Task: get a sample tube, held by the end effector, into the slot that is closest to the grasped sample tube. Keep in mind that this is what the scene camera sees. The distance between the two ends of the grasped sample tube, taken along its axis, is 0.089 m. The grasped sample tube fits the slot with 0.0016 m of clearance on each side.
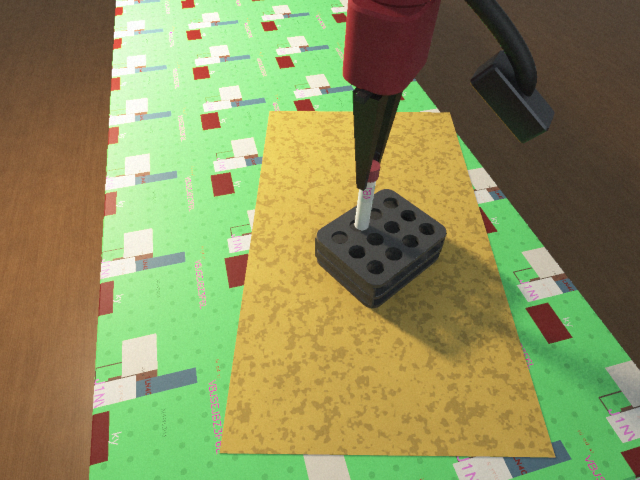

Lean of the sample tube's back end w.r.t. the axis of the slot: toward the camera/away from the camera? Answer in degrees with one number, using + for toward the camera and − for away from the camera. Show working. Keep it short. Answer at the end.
If it were straight, the sample tube would be seen about 43° from end-on
It's seen about 45° from end-on
Its back end leans 45 - 43 = 2° away from the camera, so its tip points toward the camera
=> -2
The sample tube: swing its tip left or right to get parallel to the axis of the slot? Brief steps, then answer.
Tip at (361, 225)
50 mm back along its center line: (366, 193)
If it were straight, that would be at (364, 194)
The difference has a component of 1.4 px right
At about 0.93 px/mm, that's 1.4 / 0.93 = 1.5 mm
Its back end leans asin(1.5 / 50) = 2° that way, so its tip points left
=> Right
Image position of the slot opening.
(357, 225)
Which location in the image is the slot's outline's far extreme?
(358, 219)
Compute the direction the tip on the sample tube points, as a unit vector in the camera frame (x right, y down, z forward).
[-0.04, 0.67, 0.74]
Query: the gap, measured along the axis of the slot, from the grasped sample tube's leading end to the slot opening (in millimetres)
2.4 mm
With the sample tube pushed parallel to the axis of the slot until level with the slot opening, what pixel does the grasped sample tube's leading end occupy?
(361, 227)
